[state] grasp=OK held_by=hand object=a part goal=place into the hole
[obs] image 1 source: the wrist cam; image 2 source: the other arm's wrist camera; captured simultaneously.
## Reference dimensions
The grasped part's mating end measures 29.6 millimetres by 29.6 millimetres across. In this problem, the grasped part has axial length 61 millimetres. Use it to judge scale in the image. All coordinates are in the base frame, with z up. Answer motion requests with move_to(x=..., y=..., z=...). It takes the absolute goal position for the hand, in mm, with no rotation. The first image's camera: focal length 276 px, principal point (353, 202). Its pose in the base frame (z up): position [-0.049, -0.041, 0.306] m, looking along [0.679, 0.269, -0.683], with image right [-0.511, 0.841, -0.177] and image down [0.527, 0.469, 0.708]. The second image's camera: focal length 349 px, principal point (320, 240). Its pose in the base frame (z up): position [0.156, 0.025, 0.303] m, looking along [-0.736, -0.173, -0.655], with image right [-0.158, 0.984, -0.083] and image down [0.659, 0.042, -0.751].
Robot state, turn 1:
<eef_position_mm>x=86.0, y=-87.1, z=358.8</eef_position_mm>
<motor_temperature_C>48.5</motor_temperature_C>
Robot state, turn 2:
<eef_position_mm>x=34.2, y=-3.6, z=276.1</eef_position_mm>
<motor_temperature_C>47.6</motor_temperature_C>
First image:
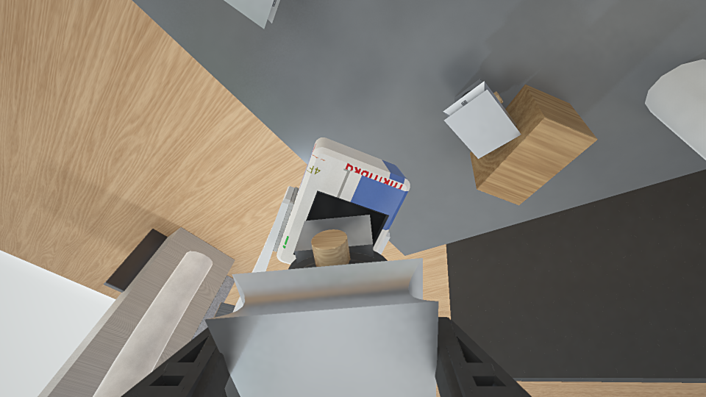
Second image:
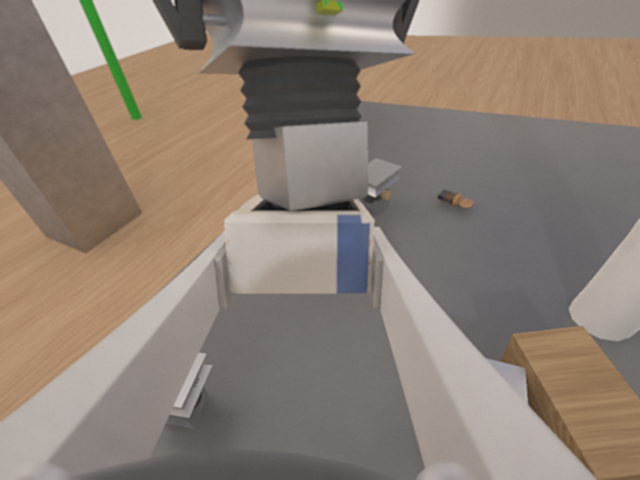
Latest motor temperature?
47.6 C
